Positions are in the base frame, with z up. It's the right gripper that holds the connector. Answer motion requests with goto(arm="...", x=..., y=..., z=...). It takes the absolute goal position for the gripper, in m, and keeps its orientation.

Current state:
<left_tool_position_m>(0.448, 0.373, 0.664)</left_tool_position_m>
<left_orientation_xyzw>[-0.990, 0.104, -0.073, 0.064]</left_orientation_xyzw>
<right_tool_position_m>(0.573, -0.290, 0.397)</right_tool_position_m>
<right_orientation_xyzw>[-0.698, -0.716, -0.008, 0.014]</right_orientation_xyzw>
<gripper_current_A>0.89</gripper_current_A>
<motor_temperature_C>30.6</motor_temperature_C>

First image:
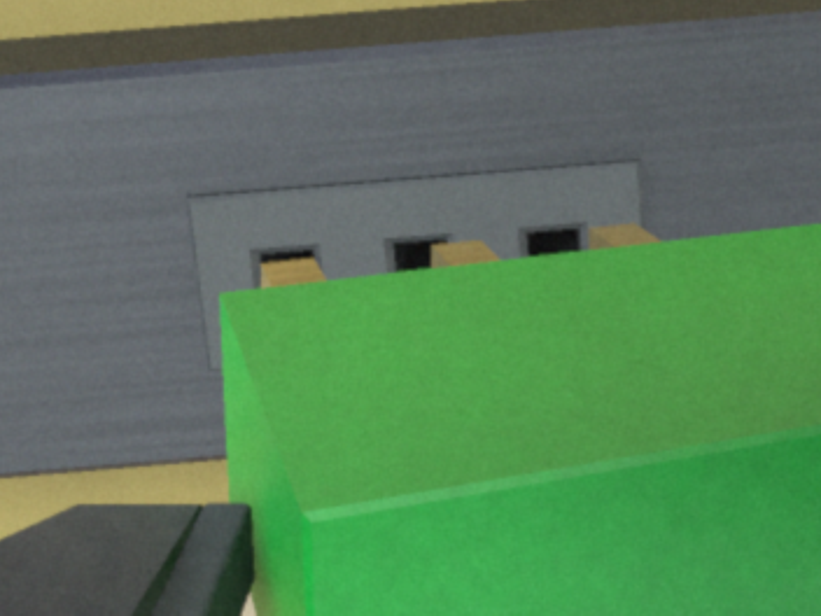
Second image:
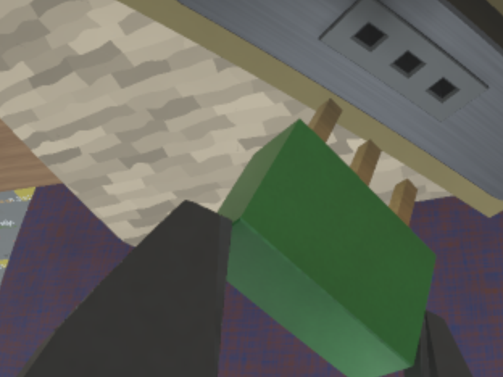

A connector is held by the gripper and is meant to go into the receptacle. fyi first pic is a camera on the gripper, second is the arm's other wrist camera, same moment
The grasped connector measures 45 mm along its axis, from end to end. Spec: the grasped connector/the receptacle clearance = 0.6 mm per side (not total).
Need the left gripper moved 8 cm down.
goto(arm="left", x=0.448, y=0.373, z=0.584)
